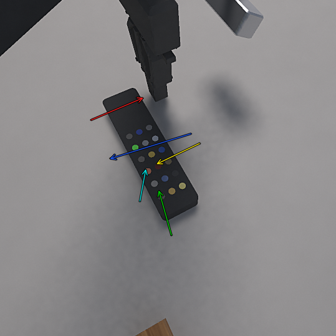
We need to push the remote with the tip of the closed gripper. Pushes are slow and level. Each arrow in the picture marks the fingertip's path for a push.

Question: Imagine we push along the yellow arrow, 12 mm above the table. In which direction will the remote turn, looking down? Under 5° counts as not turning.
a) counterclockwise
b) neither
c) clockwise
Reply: c
